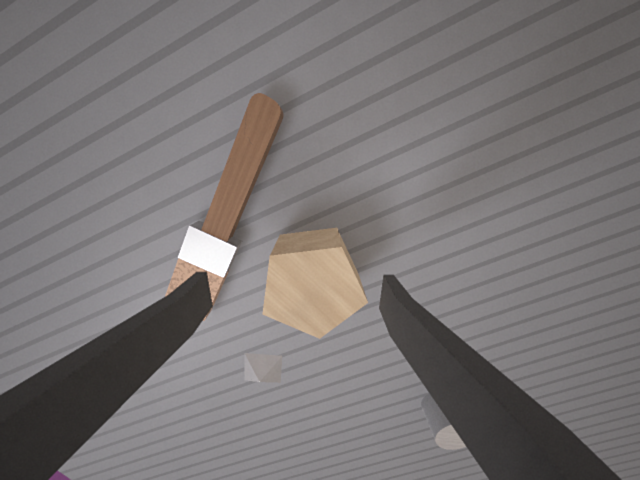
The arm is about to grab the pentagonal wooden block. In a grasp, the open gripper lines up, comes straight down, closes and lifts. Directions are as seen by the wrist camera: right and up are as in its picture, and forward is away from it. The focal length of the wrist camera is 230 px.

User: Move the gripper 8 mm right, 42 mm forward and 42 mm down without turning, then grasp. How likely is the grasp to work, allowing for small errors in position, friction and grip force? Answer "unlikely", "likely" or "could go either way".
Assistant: unlikely

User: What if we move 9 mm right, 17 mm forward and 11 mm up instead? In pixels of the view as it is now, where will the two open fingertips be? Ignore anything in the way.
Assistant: (237, 266) and (388, 269)

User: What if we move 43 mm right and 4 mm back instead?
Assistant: (285, 291) and (461, 293)

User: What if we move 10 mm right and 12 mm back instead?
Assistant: (219, 294) and (407, 297)

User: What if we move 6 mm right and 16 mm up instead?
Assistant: (220, 260) and (391, 263)

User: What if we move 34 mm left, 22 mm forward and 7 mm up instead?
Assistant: (173, 272) and (320, 274)

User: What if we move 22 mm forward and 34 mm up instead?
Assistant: (226, 230) and (372, 233)
